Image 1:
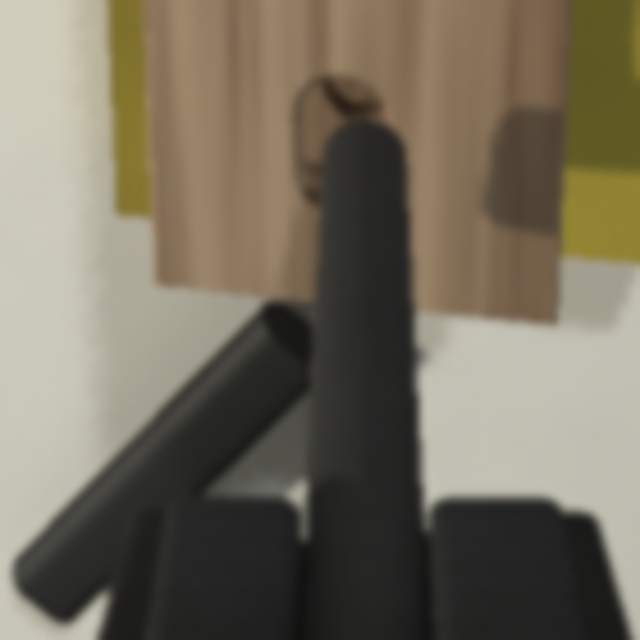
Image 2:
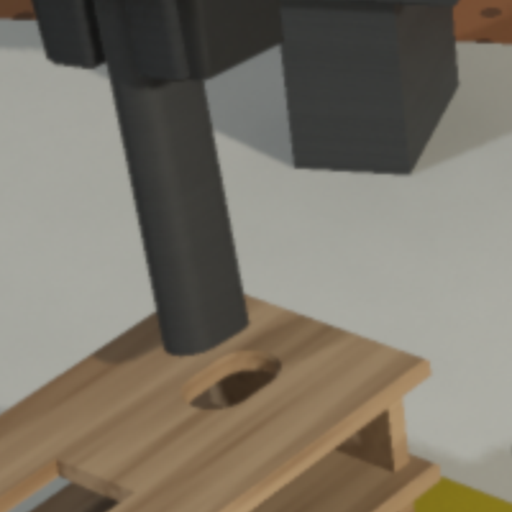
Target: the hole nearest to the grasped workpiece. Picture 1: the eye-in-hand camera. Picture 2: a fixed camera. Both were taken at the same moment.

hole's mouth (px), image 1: [342, 146]
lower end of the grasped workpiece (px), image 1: [364, 181]
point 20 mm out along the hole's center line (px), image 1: [301, 285]
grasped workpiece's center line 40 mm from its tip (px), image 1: [364, 606]
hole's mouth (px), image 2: [231, 379]
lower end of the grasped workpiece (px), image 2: [206, 335]
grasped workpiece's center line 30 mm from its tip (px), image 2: [164, 117]
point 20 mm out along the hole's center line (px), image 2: [214, 245]
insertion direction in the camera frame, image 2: [0.06, 0.88, 0.48]
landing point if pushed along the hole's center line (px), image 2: [212, 374]
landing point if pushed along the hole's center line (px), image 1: [373, 144]
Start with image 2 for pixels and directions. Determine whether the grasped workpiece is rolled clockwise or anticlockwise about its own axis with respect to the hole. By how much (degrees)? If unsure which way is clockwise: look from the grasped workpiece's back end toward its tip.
0°
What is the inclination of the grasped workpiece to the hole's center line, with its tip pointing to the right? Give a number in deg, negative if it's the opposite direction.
3
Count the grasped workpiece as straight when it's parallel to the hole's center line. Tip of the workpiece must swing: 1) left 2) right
1
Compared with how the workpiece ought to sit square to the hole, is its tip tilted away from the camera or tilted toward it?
Toward it
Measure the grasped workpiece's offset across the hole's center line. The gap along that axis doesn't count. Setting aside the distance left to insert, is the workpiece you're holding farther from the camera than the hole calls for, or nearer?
Farther
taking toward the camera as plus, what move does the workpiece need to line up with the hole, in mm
+2 mm
